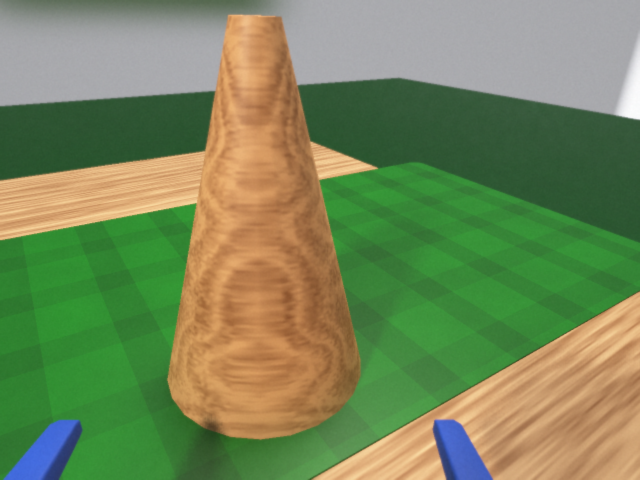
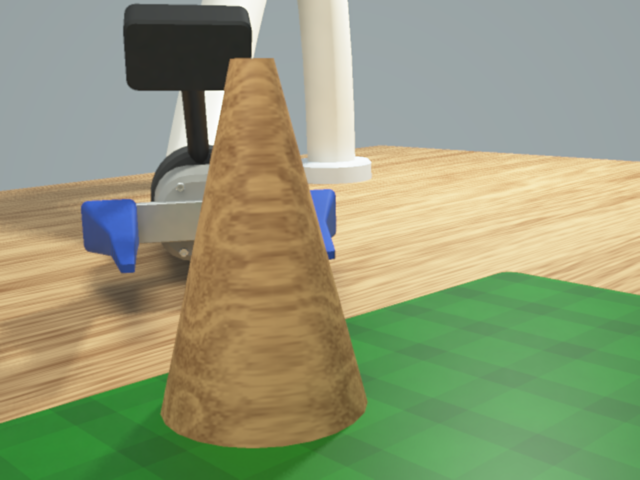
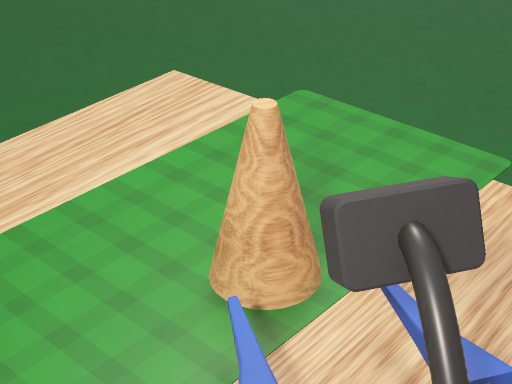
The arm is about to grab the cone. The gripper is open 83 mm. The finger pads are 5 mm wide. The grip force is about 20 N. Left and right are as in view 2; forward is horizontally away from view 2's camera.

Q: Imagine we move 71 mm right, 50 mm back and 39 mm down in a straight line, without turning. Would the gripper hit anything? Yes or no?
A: Yes
